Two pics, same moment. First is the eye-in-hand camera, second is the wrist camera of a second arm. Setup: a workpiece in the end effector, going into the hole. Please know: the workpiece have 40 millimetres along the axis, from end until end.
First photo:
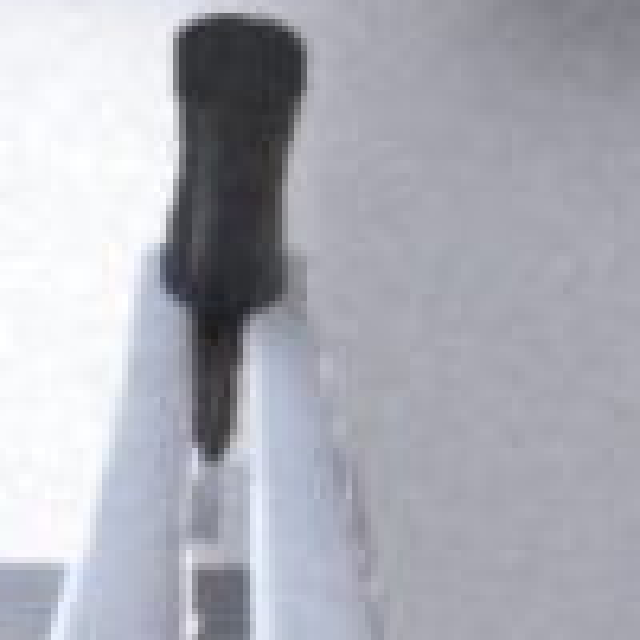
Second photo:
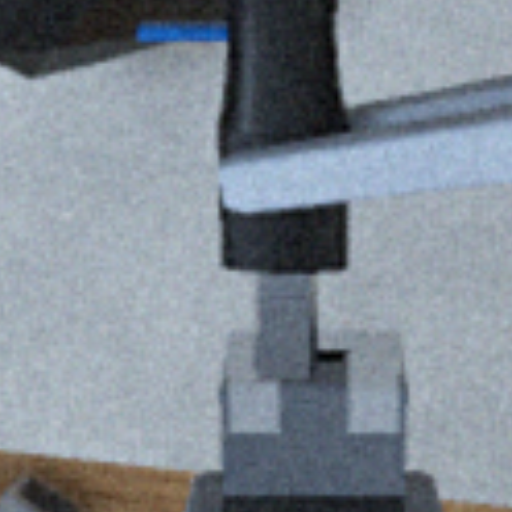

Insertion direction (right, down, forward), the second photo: [0.00, 0.88, 0.47]
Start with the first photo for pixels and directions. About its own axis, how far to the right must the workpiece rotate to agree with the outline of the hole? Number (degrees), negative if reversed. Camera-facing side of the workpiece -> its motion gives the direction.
3
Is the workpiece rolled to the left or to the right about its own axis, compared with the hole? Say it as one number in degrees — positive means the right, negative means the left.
-3
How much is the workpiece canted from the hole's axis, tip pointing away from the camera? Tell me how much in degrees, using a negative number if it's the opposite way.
0
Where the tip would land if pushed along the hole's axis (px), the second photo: [285, 378]
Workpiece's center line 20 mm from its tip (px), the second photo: [283, 166]
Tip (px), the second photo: [285, 376]
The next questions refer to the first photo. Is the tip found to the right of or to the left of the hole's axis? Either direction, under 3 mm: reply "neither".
Left
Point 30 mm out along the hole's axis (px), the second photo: [313, 41]
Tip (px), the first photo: [203, 515]
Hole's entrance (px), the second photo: [313, 356]
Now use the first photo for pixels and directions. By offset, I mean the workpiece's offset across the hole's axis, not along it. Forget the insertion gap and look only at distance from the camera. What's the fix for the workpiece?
Move it toward the camera.
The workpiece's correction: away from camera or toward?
Toward the camera.
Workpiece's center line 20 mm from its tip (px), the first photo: [220, 305]
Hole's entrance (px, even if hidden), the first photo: [277, 542]
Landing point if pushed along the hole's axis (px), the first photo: [203, 516]
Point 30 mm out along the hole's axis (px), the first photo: [302, 215]
